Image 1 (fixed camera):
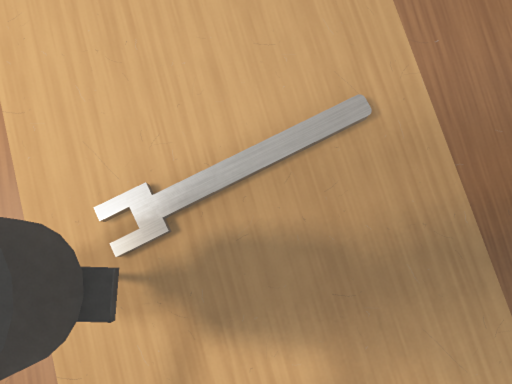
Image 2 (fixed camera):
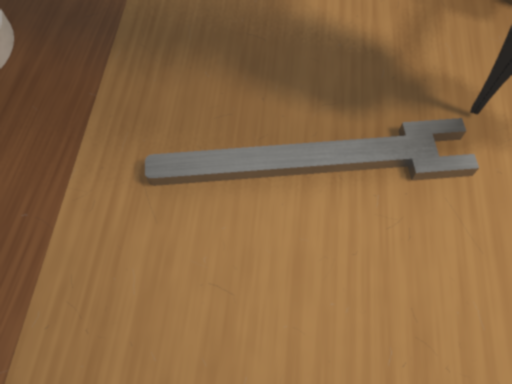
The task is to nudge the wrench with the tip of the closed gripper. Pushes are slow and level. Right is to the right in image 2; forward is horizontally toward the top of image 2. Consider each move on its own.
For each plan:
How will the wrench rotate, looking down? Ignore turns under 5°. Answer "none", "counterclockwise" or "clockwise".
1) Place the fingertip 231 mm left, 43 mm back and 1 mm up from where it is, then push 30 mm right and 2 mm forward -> none
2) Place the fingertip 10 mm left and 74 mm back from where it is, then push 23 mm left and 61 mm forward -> counterclockwise
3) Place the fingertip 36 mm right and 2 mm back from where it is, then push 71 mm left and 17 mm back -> none
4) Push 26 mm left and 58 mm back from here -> clockwise
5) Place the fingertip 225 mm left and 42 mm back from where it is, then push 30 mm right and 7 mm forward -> none
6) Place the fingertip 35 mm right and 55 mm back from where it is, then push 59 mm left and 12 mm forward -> none
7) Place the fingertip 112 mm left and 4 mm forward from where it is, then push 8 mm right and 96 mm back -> counterclockwise
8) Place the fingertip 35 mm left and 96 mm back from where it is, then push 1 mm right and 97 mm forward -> counterclockwise
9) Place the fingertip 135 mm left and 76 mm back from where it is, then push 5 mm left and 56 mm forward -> clockwise
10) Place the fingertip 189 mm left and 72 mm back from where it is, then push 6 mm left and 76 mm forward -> clockwise
